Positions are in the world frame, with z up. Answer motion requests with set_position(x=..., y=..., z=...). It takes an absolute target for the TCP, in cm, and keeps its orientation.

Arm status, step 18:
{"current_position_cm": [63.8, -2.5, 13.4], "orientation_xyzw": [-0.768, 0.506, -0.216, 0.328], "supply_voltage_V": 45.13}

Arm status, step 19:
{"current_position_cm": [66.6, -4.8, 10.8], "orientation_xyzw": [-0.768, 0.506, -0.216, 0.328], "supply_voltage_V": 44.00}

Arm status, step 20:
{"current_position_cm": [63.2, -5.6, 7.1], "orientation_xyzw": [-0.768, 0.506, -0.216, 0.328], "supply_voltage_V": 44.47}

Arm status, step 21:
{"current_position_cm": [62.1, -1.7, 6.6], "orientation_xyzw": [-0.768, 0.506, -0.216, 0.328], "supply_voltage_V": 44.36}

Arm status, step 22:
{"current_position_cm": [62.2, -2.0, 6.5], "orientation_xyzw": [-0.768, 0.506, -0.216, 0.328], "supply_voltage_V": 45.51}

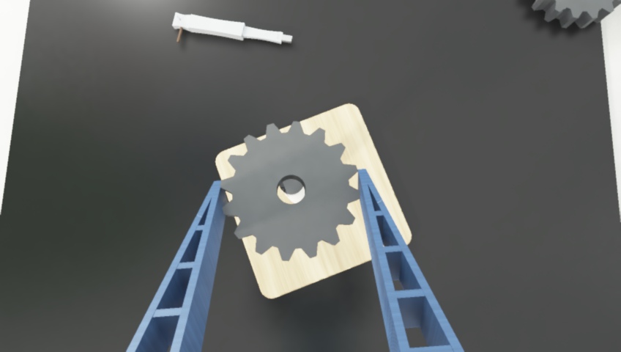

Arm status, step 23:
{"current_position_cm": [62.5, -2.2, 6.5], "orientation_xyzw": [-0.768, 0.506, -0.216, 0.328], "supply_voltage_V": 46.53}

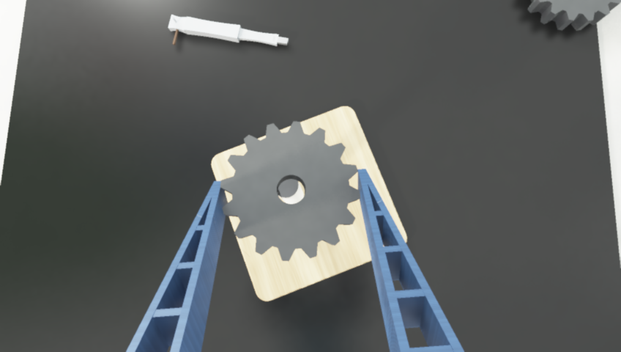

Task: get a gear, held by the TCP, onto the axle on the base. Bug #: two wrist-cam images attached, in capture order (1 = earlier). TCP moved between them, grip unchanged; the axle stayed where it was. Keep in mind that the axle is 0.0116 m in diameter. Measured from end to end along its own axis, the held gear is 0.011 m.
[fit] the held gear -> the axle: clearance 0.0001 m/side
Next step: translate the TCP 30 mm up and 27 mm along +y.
set_position(x=62.5, y=0.5, z=9.5)

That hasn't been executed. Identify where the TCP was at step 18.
[63.8, -2.5, 13.4]

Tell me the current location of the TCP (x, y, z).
[62.5, -2.2, 6.5]
